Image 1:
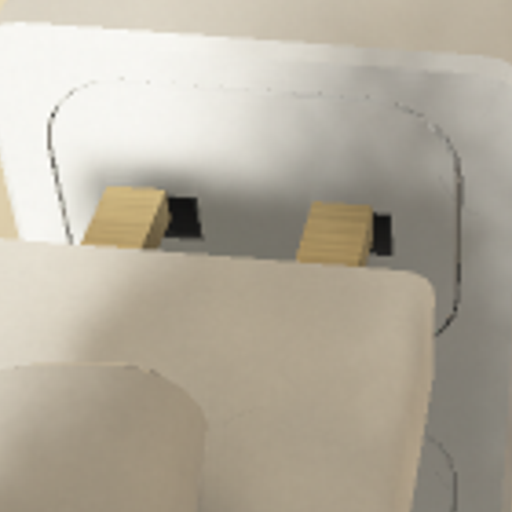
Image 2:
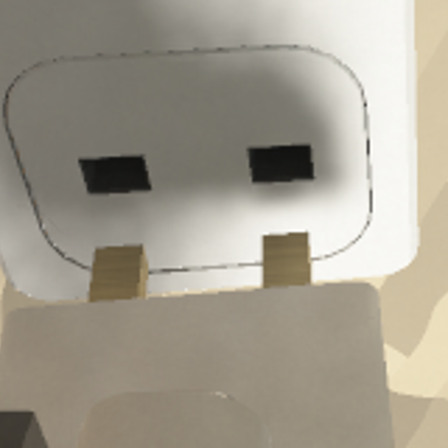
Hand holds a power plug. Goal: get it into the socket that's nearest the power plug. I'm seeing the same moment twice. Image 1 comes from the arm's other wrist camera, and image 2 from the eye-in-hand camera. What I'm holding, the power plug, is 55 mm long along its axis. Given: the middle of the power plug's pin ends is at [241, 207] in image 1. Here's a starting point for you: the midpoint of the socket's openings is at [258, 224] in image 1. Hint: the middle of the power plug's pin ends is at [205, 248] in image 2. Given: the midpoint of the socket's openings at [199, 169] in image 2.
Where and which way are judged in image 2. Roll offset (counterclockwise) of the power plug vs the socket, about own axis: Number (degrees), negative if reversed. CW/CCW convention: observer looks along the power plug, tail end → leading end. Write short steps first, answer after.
Across its leading end, its midline runs from [98, 256] to [309, 239]
Matched to the socket, that would run from [98, 255] to [309, 240]
So it's rolled about 0°
Answer: 0
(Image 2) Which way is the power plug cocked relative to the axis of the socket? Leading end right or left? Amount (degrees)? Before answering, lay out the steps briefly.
Leading end at [205, 248]
20 mm back along its center line: [200, 357]
If it were straight, that would be at [200, 357]
The difference has a component of 0.0 px right
At about 8.29 px/mm, that's 0.0 / 8.29 = 0.0 mm
Its tail end leans asin(0.0 / 20) = 0° that way
Answer: 0°
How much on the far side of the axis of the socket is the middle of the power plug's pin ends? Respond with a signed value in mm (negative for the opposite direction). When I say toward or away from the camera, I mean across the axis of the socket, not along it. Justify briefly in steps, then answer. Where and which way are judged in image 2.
Image 2: leading end at [205, 248], socket at [199, 169]
Image 1: leading end at [241, 207], socket at [258, 224]
Let g be the gap along the axis, d the offset away from image 2's camera, and s the offset to the right in image 2
s ≈ 1.3 mm
In image 2 it looks 10.4 mm out along the axis: 0.63 g + 0.78 d - 0.01 s = 10.4
In image 1 it looks -1.1 mm out along the axis: 0.67 g - 0.74 d + 0.09 s = -1.1
Solving: g = 6.8 mm, d = 7.8 mm
Answer: 7.8
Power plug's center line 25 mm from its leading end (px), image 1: [183, 375]
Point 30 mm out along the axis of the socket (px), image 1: [194, 419]
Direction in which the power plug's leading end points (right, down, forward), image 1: [0.12, -0.67, 0.73]
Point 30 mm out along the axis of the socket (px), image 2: [190, 332]
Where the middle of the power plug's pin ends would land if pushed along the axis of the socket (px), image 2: [206, 214]
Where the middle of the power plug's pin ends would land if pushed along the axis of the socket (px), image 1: [254, 168]
